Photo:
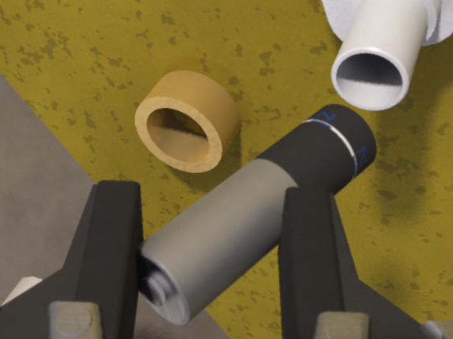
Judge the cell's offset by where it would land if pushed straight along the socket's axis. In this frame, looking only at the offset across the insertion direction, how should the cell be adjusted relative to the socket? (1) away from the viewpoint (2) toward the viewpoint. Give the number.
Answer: 1

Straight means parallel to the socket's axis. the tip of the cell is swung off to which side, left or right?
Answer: right

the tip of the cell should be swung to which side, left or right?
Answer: left

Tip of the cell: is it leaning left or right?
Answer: Right.
